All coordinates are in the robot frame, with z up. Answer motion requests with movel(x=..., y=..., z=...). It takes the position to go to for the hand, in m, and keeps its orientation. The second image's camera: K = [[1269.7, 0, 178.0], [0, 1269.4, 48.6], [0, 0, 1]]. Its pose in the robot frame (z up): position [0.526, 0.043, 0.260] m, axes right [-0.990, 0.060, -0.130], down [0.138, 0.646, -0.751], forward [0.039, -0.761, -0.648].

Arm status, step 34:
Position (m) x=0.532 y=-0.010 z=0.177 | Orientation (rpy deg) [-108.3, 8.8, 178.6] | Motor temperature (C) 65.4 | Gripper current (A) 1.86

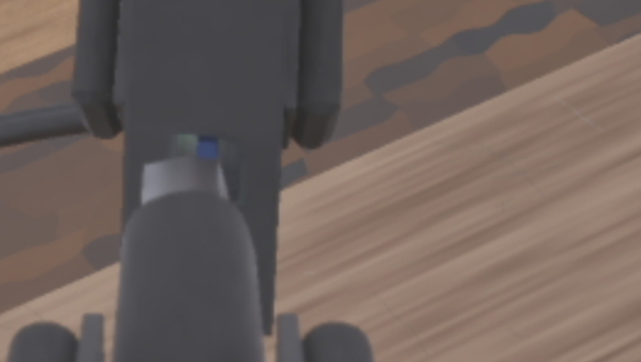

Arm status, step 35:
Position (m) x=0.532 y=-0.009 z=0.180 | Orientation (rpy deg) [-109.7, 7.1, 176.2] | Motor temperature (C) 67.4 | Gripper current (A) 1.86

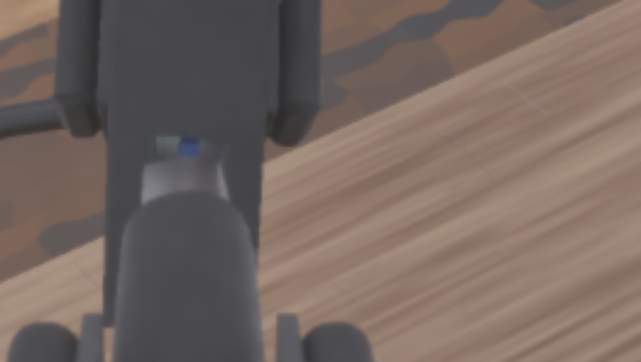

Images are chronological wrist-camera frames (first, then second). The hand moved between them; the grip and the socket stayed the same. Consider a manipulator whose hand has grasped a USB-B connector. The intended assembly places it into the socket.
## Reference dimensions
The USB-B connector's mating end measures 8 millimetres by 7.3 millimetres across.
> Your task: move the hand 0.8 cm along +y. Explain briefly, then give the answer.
Now at x=0.532 y=-0.009 z=0.180
Move by x=0.000 y=0.008 z=0.000
x: 0.532 + 0.000 = 0.532
y: -0.009 + 0.008 = -0.001
z: 0.180 + 0.000 = 0.180
Final answer: movel(x=0.532, y=-0.001, z=0.180)
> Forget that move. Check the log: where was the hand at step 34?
x=0.532 y=-0.010 z=0.177
